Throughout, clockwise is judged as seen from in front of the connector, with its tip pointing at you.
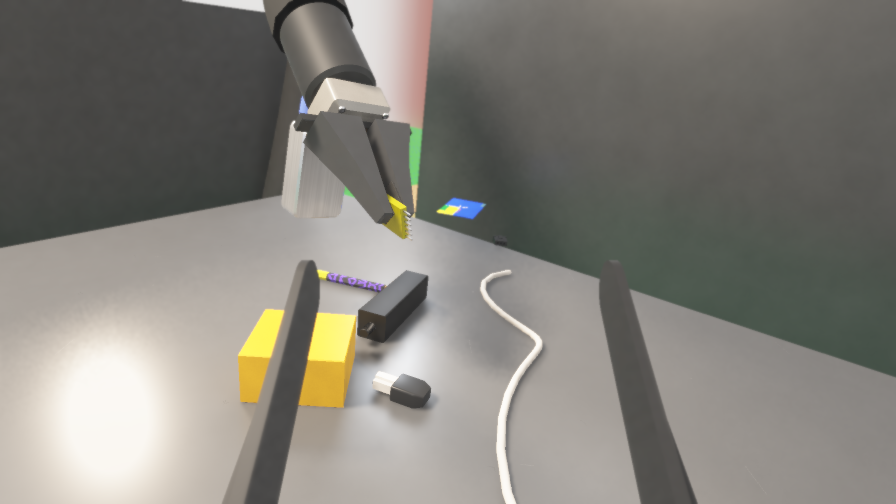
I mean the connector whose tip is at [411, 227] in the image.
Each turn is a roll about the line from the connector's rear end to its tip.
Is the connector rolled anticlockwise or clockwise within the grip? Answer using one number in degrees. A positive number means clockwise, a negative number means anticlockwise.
-21
